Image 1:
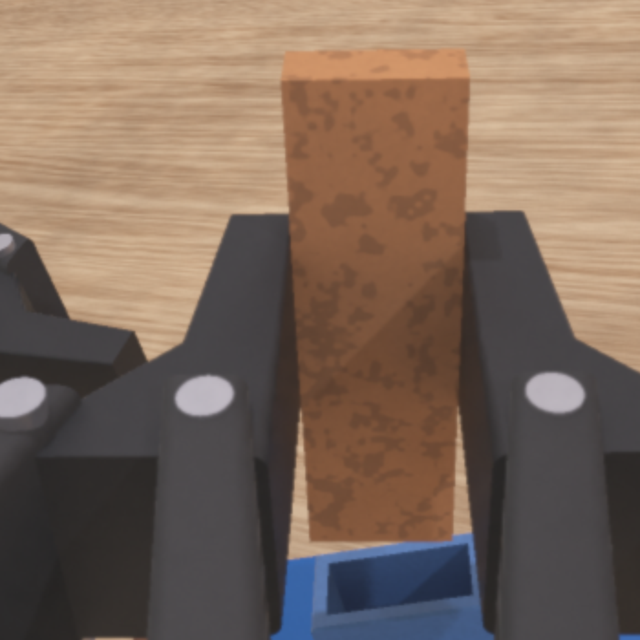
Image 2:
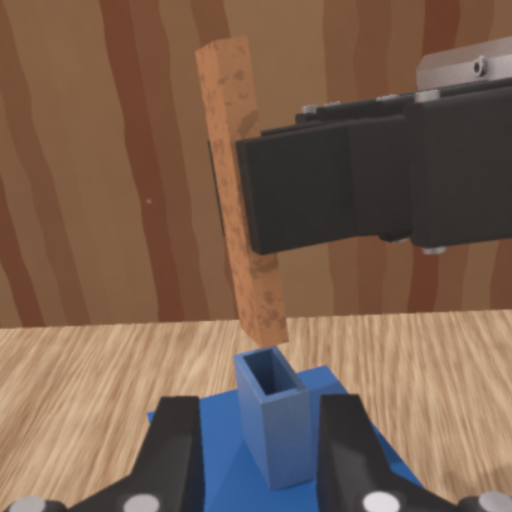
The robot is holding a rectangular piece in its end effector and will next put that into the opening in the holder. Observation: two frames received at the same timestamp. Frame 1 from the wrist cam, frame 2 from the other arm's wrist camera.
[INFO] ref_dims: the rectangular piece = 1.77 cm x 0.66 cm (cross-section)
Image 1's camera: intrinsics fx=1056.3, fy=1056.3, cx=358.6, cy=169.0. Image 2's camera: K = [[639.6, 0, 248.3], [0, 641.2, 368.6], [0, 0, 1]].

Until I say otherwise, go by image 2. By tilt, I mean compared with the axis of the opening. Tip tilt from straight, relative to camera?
11° toward the camera.
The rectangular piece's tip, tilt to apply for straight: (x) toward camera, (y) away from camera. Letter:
y
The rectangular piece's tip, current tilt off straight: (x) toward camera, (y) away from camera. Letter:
x
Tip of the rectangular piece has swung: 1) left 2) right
2
